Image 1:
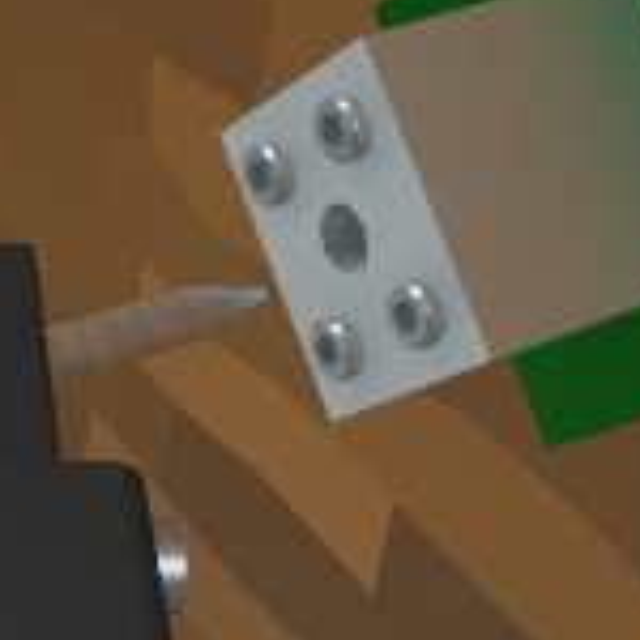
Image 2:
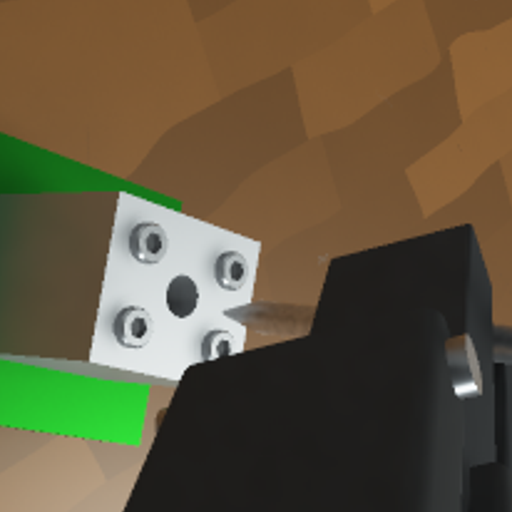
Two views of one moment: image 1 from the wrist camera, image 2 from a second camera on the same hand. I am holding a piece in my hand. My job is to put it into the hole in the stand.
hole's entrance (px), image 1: (343, 238)
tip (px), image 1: (264, 293)
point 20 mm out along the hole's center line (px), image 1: (141, 303)
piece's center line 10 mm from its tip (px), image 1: (161, 323)
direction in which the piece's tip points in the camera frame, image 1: [0.86, -0.26, 0.43]
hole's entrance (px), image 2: (182, 296)
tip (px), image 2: (223, 312)
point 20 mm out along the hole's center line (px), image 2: (293, 300)
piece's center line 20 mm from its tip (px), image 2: (344, 326)
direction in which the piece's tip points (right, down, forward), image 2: [-0.83, -0.10, 0.54]
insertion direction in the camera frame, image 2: [-0.83, -0.05, 0.56]
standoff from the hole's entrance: 11 mm
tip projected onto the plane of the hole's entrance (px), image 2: (166, 309)
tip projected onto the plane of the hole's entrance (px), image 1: (371, 257)
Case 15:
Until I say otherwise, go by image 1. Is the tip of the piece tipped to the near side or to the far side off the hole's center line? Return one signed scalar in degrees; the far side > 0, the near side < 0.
2
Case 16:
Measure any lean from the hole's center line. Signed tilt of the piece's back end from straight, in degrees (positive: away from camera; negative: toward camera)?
-2°
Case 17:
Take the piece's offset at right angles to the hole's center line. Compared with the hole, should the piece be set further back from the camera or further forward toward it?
Further back
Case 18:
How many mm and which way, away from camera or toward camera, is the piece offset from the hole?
3 mm toward the camera.
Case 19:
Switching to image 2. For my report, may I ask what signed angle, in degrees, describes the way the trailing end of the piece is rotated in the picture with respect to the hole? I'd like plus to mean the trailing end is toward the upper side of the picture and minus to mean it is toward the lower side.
-3°
